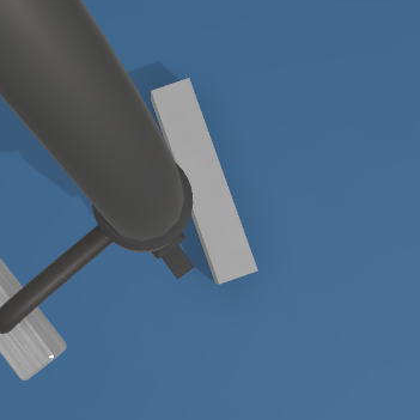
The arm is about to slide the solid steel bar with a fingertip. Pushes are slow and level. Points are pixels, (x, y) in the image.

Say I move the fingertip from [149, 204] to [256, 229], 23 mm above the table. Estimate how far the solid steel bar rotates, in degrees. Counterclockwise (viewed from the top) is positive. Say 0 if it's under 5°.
28

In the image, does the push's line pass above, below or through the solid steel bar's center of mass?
Below it

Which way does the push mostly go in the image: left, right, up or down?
right
